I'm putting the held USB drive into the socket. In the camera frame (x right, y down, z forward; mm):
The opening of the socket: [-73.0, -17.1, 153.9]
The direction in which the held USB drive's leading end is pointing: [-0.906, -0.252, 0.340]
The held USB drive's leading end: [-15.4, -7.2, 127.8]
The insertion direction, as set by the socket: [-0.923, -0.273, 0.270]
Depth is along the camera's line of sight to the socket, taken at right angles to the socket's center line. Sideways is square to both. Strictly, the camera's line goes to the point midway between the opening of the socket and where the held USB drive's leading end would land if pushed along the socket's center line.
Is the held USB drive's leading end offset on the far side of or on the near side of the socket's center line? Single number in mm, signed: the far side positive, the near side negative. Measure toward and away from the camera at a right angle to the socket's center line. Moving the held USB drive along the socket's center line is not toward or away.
-9.4
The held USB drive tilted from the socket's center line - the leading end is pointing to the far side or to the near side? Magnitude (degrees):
4° to the far side
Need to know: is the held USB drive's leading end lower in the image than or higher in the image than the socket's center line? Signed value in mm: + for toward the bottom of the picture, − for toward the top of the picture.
-6.8
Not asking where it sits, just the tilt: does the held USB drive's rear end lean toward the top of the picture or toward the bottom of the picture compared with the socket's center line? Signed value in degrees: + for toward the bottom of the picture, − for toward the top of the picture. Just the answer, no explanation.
-1
